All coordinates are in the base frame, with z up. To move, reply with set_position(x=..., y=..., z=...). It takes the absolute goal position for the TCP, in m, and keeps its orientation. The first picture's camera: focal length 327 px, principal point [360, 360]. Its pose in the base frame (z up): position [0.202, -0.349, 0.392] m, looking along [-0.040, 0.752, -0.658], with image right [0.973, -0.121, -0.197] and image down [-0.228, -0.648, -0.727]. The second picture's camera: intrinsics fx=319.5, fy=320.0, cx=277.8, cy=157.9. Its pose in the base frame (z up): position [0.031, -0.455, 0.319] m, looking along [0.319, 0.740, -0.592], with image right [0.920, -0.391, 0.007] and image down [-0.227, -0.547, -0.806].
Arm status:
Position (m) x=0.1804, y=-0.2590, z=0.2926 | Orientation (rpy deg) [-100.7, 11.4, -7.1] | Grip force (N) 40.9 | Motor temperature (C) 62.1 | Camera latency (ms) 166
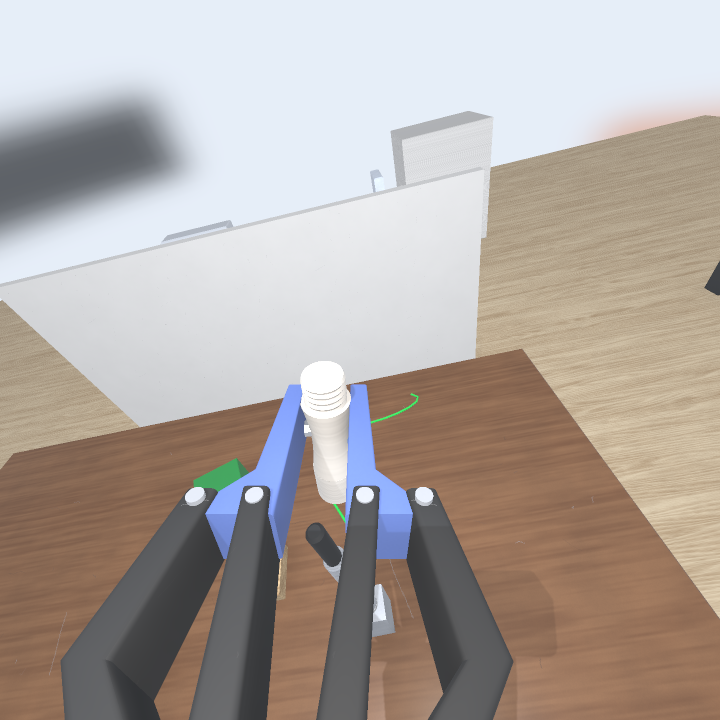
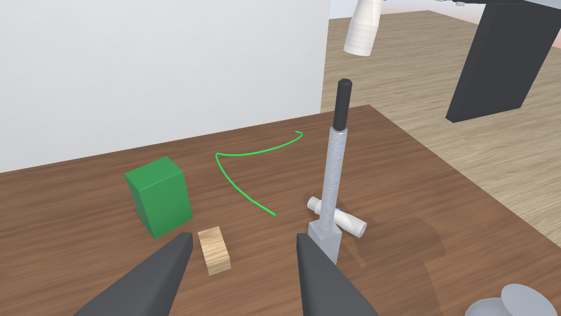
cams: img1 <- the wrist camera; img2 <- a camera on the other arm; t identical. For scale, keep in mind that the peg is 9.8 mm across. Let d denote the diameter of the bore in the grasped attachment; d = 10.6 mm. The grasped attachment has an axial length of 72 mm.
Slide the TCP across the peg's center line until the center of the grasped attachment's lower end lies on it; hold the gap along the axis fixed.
set_position(x=0.1646, y=-0.2726, z=0.2926)
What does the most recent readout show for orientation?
[-100.7, 11.4, -7.1]
